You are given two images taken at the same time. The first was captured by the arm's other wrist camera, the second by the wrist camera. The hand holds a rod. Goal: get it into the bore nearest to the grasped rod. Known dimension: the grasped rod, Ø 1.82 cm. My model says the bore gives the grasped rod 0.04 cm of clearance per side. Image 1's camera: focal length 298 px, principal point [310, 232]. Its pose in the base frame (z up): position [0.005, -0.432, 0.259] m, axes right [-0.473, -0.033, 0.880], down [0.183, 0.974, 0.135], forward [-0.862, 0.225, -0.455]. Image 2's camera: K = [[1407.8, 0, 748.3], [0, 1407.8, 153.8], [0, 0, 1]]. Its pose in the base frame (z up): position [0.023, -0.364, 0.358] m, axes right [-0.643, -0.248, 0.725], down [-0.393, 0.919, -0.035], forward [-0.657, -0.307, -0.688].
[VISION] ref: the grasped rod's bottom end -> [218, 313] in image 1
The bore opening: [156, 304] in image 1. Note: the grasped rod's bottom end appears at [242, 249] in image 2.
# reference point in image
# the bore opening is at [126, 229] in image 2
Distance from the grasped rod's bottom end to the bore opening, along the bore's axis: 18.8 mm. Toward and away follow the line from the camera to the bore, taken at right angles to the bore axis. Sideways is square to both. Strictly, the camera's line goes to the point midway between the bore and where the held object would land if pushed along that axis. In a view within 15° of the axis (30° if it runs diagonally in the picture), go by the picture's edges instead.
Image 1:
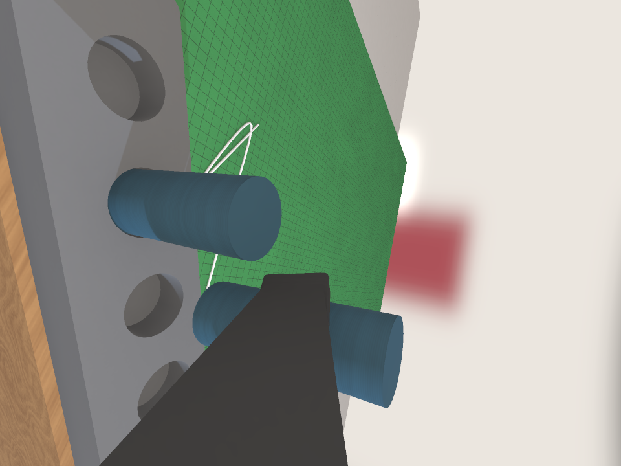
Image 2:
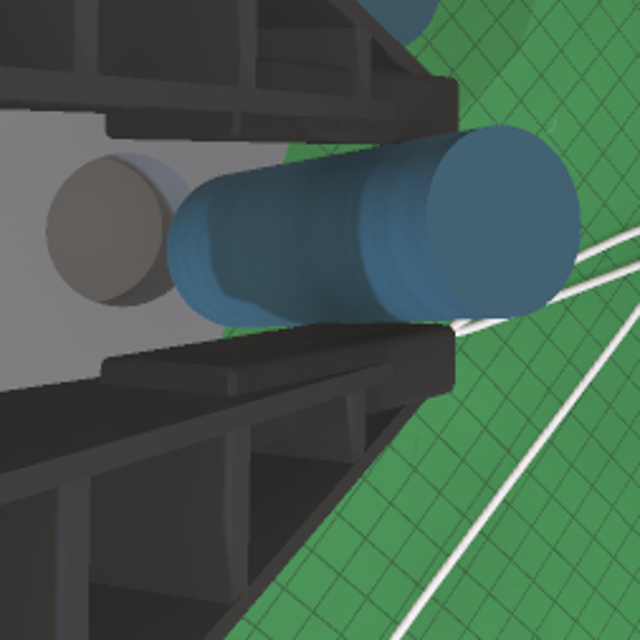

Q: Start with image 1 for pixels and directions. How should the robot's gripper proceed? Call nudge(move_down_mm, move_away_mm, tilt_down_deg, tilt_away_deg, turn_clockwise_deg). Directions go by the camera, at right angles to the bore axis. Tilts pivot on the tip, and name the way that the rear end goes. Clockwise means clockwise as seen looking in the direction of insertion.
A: nudge(3.7, -4.9, 3, 3, 0)
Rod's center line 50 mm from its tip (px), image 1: [393, 359]
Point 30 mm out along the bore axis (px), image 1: [232, 334]
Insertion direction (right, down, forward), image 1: [-0.88, -0.14, 0.45]
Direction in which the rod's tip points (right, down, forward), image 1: [-0.88, -0.07, 0.47]
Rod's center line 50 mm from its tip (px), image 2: [506, 221]
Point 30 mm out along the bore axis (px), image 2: [241, 230]
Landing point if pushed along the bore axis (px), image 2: [171, 248]
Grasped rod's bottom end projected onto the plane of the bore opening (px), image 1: [174, 297]
